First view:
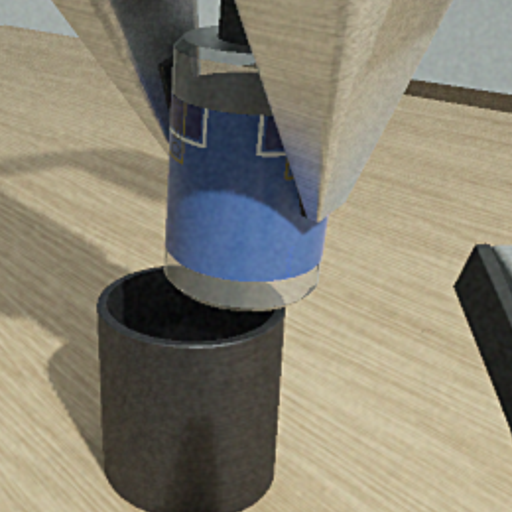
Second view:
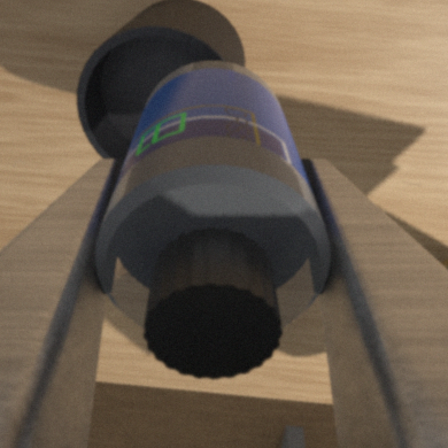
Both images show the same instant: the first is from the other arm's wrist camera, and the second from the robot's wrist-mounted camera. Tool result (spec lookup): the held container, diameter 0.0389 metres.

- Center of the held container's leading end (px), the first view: (239, 277)
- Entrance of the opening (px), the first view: (190, 300)
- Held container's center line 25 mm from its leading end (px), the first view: (248, 185)
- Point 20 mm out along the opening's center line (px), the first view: (190, 233)
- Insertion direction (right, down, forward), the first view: [0.04, 0.91, 0.41]
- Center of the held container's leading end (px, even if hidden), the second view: (212, 128)
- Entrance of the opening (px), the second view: (159, 113)
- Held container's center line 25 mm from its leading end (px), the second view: (212, 171)
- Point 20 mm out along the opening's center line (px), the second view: (146, 141)
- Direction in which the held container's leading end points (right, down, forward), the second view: [0.00, -0.50, 0.87]
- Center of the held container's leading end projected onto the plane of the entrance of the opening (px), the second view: (215, 111)
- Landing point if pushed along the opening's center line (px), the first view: (237, 321)

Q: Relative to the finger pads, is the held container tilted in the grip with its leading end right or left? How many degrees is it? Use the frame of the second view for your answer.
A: 0 deg

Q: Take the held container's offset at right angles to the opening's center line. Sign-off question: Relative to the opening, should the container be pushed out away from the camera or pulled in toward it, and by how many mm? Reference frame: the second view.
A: Out away from the camera, 6.8 mm

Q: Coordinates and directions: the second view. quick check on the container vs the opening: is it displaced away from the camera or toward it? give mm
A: toward the camera, 6.8 mm

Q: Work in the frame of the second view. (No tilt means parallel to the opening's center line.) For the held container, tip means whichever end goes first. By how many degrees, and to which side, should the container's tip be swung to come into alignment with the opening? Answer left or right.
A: 4 degrees, right

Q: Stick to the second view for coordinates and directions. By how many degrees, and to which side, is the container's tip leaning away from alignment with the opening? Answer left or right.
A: 4 degrees, left

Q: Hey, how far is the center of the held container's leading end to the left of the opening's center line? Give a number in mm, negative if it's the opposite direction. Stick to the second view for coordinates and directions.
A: -16.1

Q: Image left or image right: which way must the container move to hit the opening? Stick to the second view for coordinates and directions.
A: Image left

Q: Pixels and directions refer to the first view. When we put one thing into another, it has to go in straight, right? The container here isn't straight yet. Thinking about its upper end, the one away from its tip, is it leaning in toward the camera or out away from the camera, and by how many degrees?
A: In toward the camera, 3 degrees.

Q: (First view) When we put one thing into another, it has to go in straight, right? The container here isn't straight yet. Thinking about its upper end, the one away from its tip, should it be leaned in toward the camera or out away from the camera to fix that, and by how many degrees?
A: Out away from the camera, 3 degrees.
